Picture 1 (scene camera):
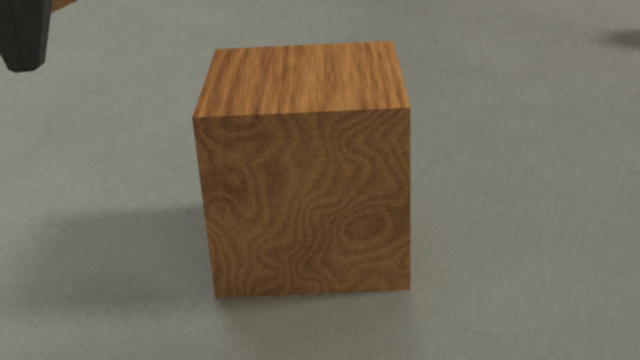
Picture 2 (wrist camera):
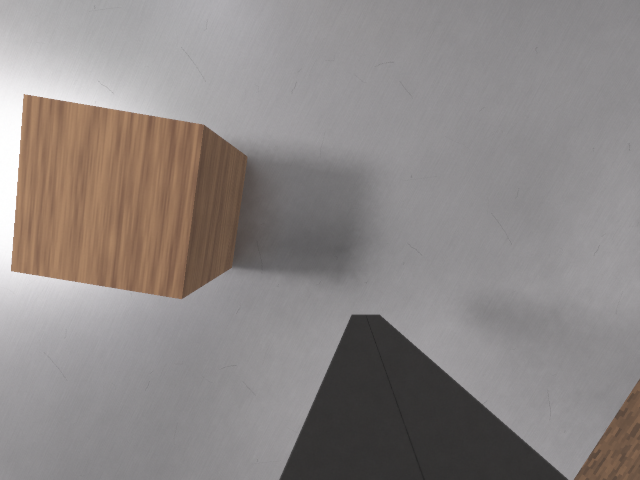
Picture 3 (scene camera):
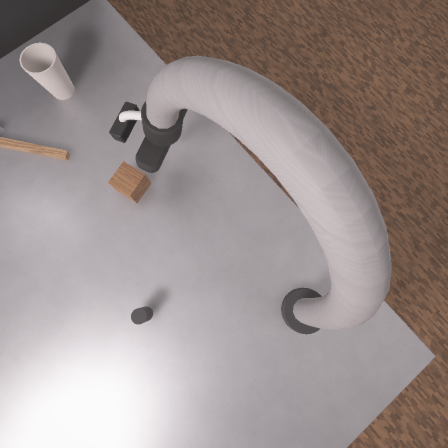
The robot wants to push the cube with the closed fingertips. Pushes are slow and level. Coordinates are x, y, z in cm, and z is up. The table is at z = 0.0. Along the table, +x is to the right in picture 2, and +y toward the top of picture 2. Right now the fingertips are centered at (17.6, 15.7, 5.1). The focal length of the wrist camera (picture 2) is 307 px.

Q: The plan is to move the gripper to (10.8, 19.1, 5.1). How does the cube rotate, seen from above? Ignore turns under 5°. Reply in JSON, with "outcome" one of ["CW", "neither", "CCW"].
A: {"outcome": "neither"}

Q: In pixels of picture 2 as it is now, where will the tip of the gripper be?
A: (159, 225)

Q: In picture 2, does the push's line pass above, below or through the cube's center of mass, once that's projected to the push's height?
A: Through it

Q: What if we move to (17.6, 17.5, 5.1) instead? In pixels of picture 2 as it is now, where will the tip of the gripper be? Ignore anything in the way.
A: (365, 273)

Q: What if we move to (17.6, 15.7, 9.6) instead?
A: (396, 416)
